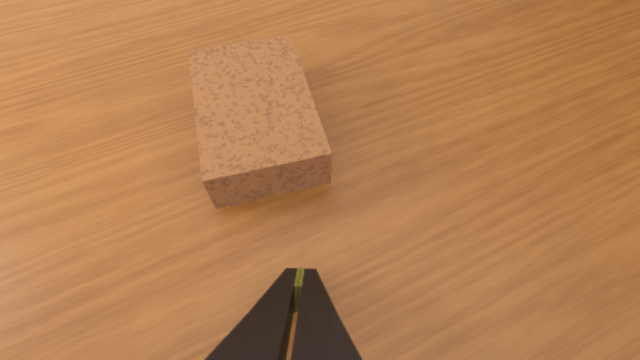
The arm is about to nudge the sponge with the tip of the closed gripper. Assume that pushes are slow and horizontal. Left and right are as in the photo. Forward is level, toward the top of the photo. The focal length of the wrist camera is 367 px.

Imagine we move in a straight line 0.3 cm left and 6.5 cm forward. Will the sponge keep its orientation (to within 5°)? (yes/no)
no
